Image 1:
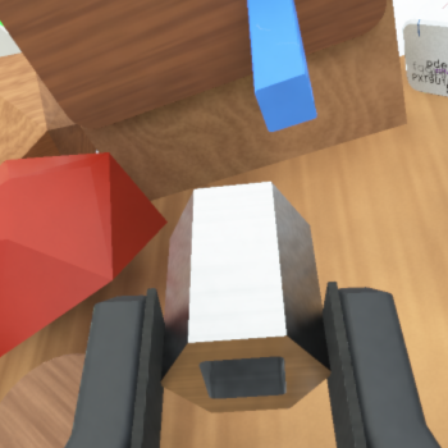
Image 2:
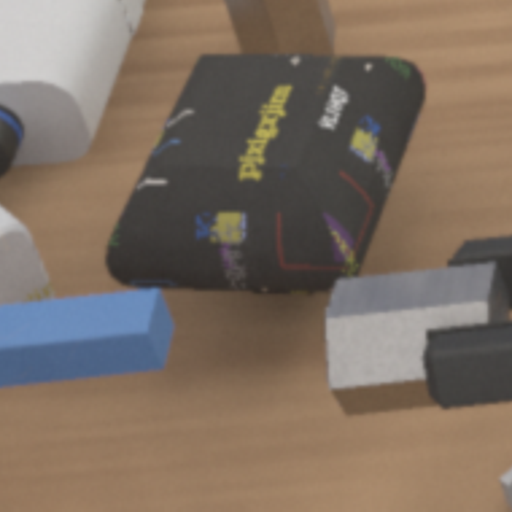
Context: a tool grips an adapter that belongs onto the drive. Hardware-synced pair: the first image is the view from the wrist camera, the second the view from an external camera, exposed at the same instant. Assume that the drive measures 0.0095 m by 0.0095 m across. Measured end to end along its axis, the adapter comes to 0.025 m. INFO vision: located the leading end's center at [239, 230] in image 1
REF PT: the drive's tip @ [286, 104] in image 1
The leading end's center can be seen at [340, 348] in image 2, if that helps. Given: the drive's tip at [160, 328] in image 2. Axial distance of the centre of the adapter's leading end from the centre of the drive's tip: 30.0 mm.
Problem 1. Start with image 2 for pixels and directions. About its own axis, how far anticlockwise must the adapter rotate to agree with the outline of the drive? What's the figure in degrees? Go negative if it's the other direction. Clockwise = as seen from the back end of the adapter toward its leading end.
14
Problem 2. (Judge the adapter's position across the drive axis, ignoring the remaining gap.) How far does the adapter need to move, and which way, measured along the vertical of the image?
6.1 mm toward the top
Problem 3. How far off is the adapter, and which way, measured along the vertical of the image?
6.1 mm toward the bottom
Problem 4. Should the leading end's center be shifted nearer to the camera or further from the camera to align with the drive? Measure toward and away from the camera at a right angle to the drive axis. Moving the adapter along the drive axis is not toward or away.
Further
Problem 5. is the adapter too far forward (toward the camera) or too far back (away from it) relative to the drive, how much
too far forward, 7.5 mm
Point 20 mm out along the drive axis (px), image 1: [296, 176]
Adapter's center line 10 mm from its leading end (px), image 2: [404, 340]
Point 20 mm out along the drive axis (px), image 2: [287, 314]
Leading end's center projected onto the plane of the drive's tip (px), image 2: [146, 369]
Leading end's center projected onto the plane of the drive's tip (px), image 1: [234, 114]
